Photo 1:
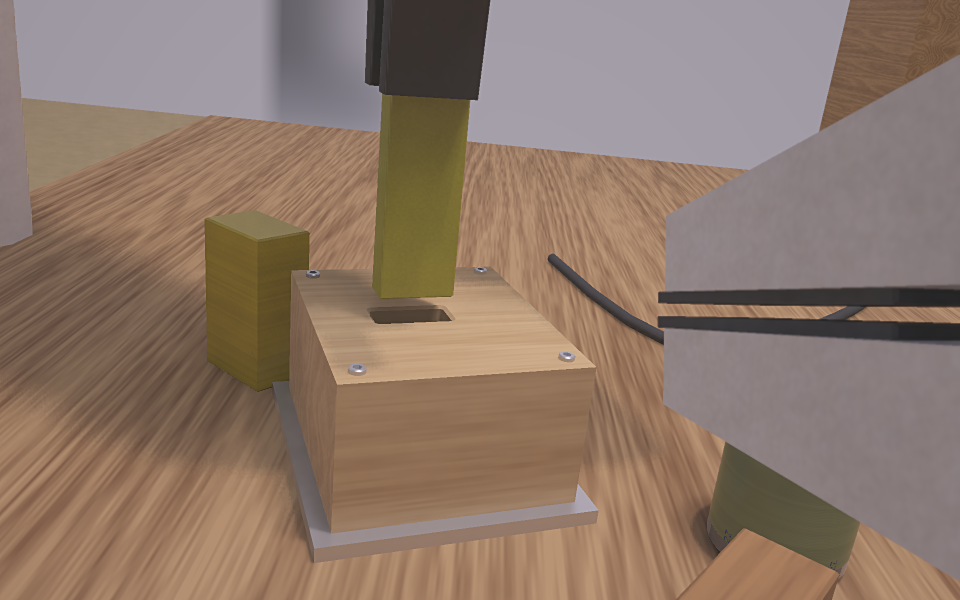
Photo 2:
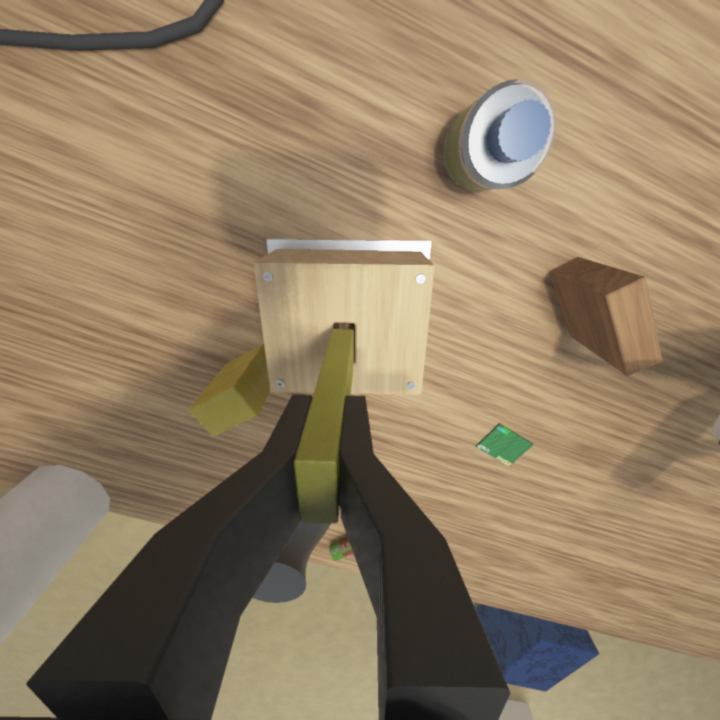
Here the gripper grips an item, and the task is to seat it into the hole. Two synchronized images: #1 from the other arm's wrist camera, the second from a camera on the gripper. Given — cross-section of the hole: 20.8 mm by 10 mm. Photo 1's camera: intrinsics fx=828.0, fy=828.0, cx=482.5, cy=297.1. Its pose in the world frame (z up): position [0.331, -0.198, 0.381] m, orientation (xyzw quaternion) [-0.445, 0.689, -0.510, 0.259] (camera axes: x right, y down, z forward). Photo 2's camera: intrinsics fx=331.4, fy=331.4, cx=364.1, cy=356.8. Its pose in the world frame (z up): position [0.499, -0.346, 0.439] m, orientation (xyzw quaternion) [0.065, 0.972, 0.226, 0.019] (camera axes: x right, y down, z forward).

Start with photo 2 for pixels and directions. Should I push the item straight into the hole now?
Yes. It's lined up and straight, so slide it straight in.
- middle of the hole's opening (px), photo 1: (410, 314)
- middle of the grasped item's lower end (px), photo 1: (412, 292)
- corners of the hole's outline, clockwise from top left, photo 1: (368, 308), (442, 306), (453, 319), (376, 323)
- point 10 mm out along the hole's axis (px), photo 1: (413, 279)
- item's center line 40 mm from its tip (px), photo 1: (423, 141)
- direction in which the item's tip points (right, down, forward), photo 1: [-0.09, 0.94, 0.34]
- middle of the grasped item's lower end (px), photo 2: (343, 350)
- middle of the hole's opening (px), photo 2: (344, 344)
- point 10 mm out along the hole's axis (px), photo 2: (342, 353)
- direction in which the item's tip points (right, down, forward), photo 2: [0.02, -0.44, 0.90]
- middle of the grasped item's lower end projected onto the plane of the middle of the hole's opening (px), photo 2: (343, 344)
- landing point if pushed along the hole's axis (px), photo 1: (411, 313)
